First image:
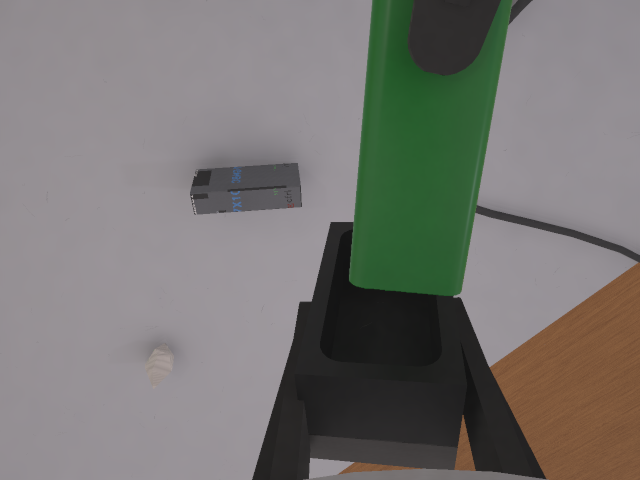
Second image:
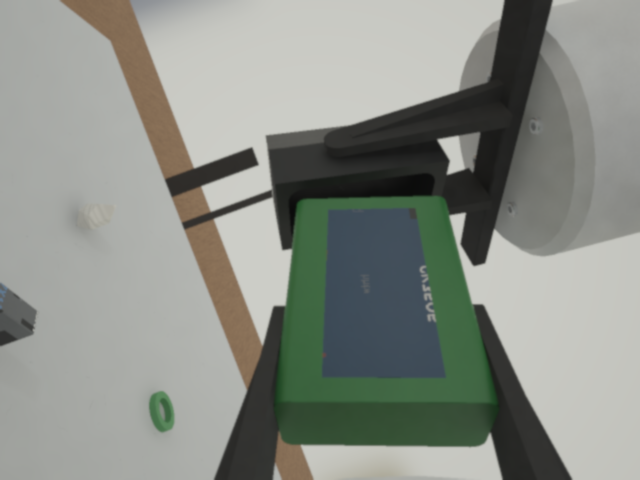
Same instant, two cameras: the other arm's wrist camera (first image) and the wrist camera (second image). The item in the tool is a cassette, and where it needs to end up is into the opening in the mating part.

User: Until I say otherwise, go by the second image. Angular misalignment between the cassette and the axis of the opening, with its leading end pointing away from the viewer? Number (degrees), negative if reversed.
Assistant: 9
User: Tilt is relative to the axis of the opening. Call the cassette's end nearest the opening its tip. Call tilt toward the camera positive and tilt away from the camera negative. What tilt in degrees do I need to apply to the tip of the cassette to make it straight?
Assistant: +9°
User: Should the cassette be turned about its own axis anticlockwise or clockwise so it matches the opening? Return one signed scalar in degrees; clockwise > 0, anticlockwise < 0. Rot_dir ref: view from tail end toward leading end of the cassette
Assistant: 2
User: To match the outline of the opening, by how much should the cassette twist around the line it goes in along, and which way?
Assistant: Clockwise, 2°.
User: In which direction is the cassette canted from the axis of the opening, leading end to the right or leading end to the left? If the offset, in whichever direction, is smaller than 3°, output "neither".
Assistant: right
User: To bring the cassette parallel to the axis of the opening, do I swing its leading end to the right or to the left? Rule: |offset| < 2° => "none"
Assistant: left
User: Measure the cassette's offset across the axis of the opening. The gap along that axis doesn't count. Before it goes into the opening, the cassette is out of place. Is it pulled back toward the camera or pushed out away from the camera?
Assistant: Pulled back
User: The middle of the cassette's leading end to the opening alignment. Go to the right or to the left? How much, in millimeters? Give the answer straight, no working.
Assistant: left, 0.9 mm
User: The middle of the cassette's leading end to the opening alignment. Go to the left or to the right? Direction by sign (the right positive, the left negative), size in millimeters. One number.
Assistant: -0.9
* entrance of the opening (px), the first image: [382, 283]
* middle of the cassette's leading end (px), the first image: [398, 246]
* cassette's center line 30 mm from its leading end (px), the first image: [417, 88]
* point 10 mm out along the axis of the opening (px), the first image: [382, 243]
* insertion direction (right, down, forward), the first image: [0.06, 0.85, 0.53]
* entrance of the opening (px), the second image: [361, 208]
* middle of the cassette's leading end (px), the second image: [370, 222]
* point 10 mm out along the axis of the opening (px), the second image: [370, 231]
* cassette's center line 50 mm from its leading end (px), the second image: [380, 376]
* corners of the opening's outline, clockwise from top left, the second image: [287, 191], [437, 171], [425, 222], [291, 242]
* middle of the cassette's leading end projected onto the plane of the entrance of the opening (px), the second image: [362, 200]
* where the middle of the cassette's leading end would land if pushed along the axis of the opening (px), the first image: [397, 284]
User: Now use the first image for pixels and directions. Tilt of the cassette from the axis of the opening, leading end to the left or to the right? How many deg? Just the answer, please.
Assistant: left, 5°
